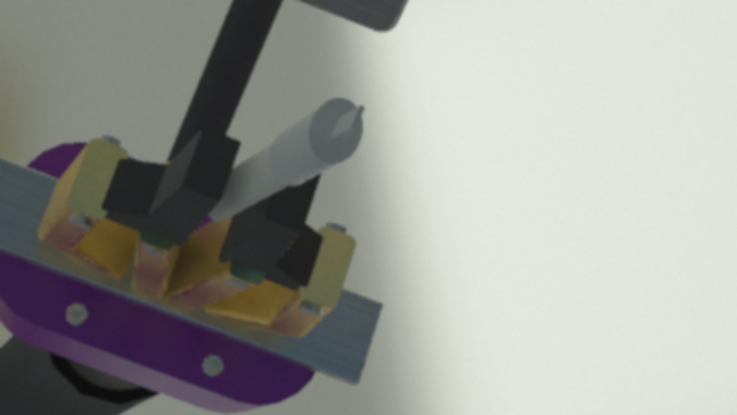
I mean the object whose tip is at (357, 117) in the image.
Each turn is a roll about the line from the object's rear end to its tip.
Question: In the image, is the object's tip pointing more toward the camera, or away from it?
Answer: Toward
